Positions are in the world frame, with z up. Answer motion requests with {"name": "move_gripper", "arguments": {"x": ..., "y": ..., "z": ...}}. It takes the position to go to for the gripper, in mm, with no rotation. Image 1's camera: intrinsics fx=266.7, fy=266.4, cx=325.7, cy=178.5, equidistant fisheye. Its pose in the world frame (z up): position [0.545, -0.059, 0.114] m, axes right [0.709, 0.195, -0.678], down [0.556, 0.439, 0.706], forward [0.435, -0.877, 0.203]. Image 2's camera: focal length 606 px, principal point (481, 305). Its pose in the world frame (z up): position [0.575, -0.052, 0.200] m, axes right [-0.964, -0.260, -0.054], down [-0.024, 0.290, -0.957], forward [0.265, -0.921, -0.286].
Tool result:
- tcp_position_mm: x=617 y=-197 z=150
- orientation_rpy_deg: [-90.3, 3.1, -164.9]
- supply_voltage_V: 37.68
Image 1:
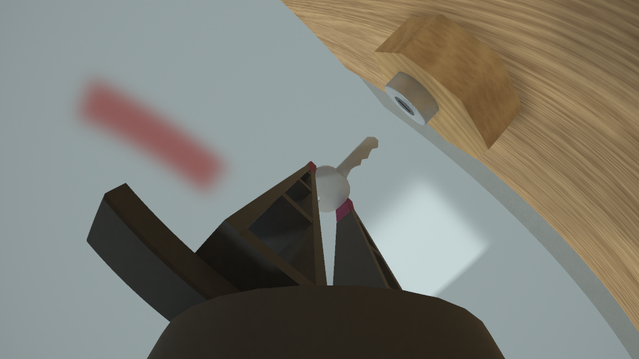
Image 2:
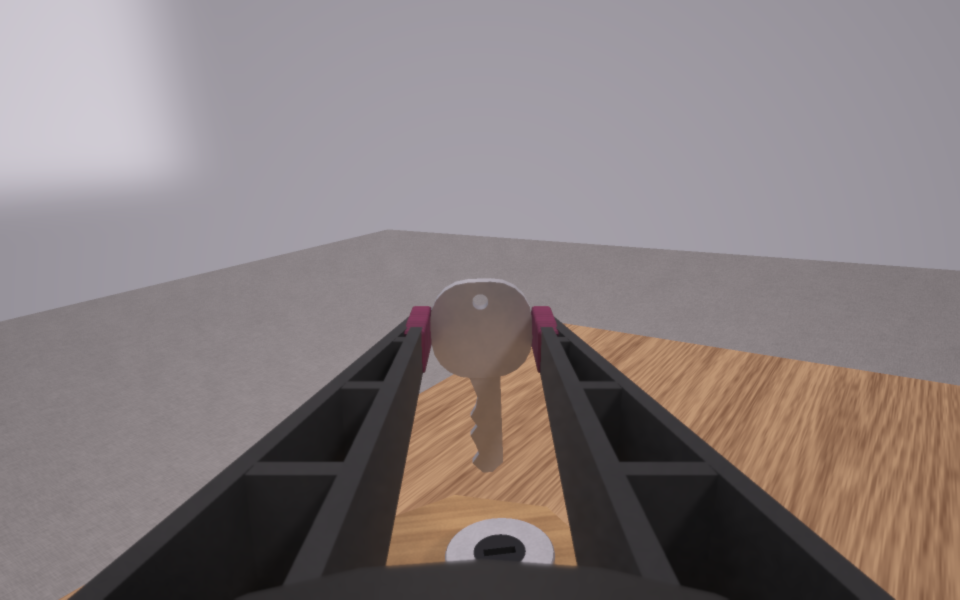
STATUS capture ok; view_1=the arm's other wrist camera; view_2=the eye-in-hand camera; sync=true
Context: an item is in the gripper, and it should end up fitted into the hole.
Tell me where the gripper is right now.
x=617 y=-197 z=150

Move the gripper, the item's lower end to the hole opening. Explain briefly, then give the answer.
Now at x=617 y=-197 z=150
Move by x=-3 y=3 z=-24
x: 617 - 3 = 614
y: -197 + 3 = -194
z: 150 - 24 = 126
=> {"name": "move_gripper", "arguments": {"x": 614, "y": -194, "z": 126}}
